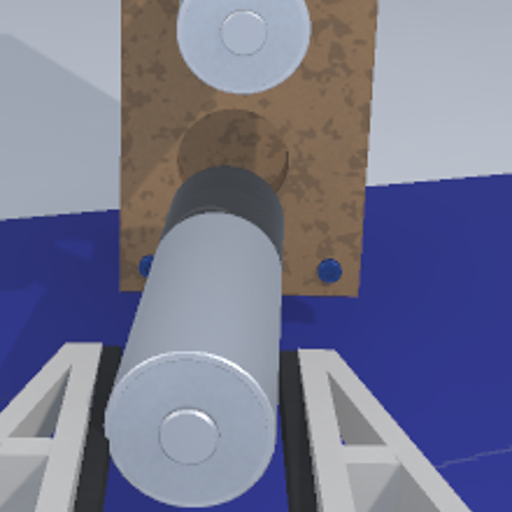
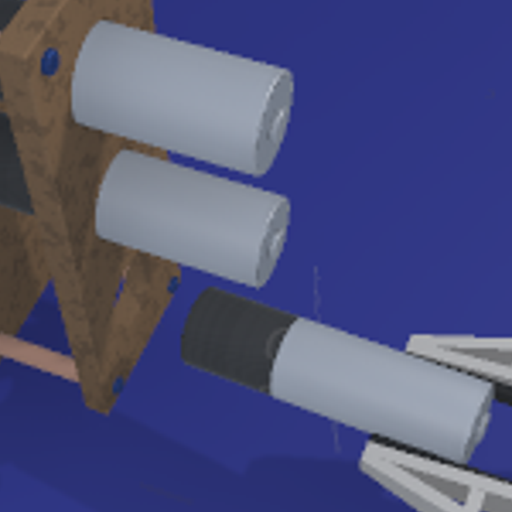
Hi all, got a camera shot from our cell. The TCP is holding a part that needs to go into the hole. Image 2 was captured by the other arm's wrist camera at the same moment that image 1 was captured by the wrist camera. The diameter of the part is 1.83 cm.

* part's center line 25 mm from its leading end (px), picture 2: (300, 361)
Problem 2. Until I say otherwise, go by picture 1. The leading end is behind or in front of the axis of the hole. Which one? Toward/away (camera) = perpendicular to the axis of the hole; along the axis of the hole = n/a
behind
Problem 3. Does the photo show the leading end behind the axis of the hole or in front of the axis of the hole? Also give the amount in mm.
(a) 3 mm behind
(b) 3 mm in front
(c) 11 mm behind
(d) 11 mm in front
a
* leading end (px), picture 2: (198, 325)
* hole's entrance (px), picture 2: (133, 289)
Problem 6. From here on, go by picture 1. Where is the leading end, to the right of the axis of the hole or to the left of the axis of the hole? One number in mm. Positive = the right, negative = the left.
-1
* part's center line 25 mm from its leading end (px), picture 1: (215, 282)
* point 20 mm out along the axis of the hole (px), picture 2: (214, 317)
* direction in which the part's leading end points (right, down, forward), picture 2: [-0.88, -0.33, 0.34]
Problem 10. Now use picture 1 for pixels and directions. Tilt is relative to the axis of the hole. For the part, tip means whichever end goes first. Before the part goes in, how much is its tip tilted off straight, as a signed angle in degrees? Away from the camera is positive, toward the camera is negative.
+5°
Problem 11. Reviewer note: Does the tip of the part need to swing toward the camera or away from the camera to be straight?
The tip needs to swing 5° toward the camera.
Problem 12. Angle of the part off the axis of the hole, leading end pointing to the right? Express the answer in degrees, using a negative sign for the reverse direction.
4
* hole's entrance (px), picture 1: (233, 161)
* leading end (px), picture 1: (226, 219)
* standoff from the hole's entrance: 17 mm
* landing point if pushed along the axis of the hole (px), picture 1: (225, 179)
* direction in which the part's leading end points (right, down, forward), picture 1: [0.07, -0.22, 0.97]
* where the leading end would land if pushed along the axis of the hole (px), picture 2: (132, 302)
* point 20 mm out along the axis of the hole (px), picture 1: (234, 209)
